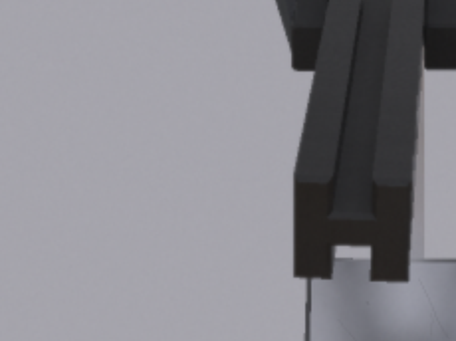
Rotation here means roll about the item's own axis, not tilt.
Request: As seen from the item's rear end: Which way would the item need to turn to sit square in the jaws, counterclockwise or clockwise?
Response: clockwise
